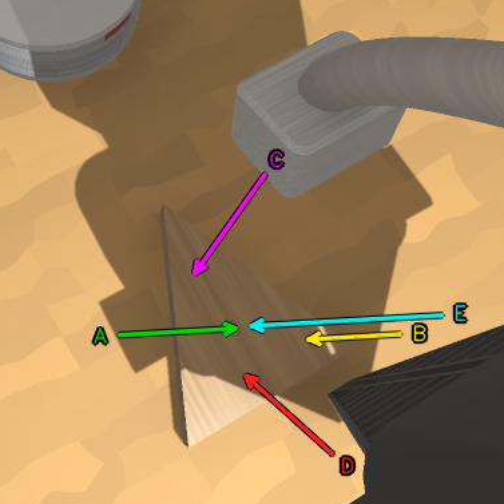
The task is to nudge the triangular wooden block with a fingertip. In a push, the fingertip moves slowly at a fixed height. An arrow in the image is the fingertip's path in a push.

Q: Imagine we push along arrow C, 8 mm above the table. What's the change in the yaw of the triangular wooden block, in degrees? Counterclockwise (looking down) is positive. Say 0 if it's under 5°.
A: 25

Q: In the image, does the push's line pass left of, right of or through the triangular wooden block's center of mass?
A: Left of it

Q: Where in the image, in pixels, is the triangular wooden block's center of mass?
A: (230, 328)

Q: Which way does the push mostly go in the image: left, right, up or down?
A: down
